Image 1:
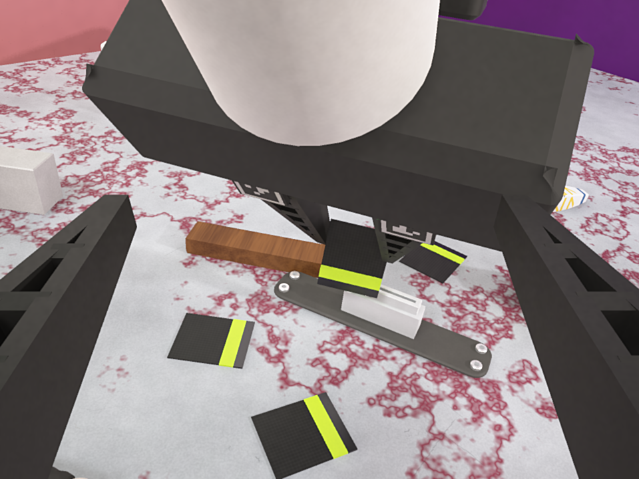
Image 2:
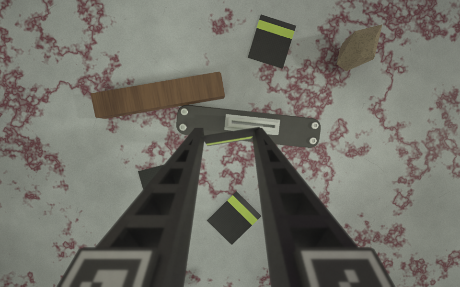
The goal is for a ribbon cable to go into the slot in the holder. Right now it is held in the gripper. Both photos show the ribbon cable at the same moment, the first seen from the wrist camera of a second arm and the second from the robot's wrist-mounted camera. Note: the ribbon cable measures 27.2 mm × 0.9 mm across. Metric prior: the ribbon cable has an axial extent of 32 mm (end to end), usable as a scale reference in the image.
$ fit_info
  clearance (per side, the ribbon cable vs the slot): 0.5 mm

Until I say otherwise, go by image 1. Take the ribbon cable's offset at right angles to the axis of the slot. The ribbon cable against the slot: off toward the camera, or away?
toward the camera

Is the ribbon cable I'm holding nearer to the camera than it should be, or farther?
It's nearer than it should be.

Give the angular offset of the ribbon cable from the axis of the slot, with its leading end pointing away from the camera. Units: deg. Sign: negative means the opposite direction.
-11

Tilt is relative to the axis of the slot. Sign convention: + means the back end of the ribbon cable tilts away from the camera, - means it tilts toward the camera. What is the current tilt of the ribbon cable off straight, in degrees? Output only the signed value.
+11

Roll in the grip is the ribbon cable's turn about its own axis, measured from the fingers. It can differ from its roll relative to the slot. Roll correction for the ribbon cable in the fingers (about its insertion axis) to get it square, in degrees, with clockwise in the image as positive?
10°

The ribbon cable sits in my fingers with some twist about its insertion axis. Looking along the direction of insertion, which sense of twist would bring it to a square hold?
Clockwise

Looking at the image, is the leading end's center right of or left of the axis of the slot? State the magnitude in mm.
left, 17 mm

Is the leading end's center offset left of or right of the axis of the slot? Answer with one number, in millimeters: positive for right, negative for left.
-17

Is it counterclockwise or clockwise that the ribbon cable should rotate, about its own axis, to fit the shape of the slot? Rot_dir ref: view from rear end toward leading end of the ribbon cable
clockwise

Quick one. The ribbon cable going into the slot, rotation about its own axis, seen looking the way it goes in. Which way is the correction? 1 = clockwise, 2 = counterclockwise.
1

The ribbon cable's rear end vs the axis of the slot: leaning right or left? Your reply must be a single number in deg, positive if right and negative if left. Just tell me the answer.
3
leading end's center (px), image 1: [347, 290]
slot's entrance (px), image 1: [386, 290]
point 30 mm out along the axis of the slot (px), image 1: [398, 237]
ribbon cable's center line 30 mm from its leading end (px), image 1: [361, 230]
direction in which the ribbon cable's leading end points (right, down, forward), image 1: [-0.18, 0.88, 0.43]
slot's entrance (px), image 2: [253, 124]
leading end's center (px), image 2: [228, 142]
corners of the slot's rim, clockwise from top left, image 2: [231, 120], [275, 125], [274, 127], [231, 123]
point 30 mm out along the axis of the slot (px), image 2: [261, 120]
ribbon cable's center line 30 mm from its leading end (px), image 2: [230, 132]
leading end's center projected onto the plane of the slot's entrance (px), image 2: [228, 141]
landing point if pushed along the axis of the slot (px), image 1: [346, 295]

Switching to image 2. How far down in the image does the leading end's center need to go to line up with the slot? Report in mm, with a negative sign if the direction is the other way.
-11

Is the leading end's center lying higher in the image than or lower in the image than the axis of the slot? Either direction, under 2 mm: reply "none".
lower
